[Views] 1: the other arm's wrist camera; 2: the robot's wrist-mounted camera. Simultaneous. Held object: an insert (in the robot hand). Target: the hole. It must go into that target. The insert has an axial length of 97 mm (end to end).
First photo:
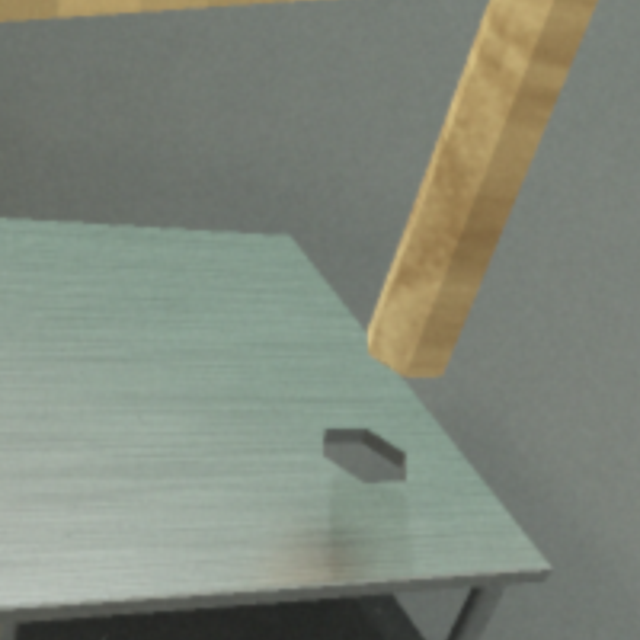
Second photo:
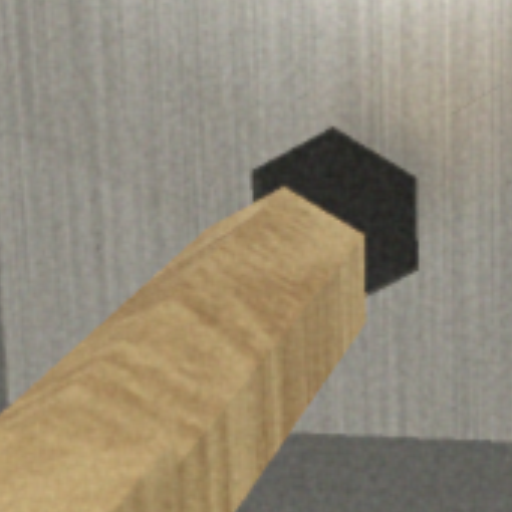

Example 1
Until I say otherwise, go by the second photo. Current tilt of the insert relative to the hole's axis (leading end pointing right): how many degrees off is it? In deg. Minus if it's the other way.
0

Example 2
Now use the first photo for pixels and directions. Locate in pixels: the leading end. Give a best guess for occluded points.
x=403, y=356

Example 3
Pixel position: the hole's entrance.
x=365, y=454

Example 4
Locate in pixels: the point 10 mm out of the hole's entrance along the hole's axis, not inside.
x=385, y=401

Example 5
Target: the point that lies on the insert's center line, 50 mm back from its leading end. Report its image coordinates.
x=532, y=26

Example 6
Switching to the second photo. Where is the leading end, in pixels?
x=289, y=273

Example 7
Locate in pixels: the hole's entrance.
x=335, y=220

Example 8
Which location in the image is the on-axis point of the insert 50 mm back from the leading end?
x=95, y=492

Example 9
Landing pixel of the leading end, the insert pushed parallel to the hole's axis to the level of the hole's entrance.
x=335, y=220

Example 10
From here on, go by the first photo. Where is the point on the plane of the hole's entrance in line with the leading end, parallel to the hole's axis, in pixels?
x=365, y=454

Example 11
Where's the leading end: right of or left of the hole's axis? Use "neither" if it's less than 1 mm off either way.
neither
